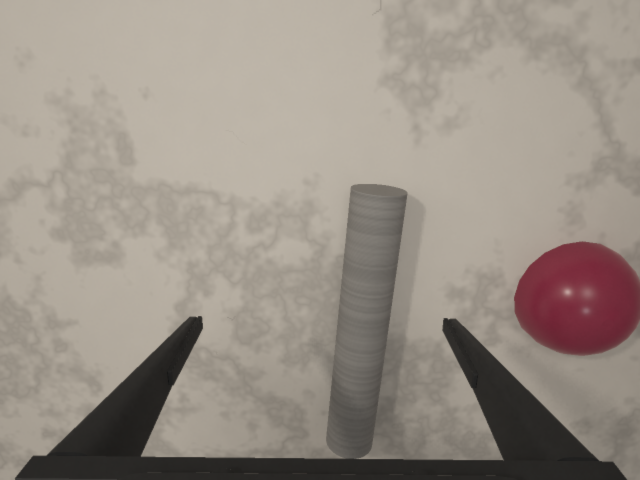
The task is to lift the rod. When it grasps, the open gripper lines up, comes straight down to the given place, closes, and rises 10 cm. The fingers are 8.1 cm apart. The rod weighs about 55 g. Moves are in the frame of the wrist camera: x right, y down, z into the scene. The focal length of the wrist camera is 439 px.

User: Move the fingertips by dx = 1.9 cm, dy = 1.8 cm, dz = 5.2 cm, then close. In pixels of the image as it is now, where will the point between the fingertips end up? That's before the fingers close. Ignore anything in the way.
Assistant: [364, 341]

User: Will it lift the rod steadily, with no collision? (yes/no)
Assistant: no
